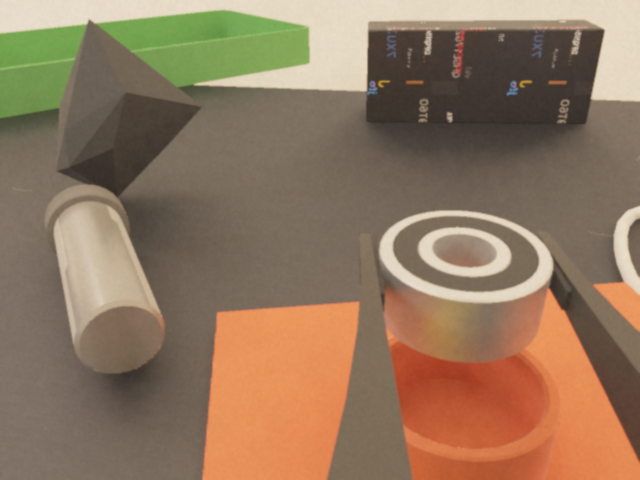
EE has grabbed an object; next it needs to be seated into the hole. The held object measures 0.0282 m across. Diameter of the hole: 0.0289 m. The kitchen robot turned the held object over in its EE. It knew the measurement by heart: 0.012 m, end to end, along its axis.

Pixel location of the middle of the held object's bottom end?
(456, 307)
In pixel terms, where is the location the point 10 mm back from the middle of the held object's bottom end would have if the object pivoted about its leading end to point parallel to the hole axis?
(462, 259)
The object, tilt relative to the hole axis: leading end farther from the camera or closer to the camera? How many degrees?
3° farther
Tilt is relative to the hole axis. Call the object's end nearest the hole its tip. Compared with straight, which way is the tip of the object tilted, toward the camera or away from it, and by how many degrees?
Away from the camera, 3°
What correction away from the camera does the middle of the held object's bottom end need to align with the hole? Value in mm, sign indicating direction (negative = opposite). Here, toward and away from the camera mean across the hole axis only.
-7
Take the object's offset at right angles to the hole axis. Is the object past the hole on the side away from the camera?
Yes
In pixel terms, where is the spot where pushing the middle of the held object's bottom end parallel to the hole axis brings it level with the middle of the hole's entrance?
(451, 356)
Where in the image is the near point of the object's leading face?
(449, 360)
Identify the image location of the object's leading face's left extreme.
(378, 295)
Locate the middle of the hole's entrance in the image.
(459, 381)
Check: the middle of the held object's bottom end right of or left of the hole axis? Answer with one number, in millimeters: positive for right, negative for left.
-2
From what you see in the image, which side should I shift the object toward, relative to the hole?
The right
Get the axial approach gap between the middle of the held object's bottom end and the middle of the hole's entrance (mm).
11
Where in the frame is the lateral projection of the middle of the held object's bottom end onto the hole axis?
(465, 331)
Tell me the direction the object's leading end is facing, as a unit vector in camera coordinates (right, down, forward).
[0.01, 0.85, 0.52]
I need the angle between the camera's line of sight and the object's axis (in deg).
53
